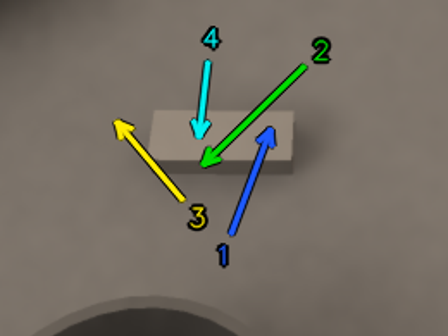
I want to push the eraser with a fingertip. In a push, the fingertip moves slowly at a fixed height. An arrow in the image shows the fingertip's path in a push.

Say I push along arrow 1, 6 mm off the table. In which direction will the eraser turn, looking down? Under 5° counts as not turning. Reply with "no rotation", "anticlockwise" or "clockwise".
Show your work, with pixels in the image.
The push goes from [231, 233] to [270, 130].
In the image, it goes mostly up.
The center of mass is at [223, 142].
The push's line passes right of the center of mass.
Pushing up, right of the center of mass, turns it counterclockwise.
Answer: anticlockwise
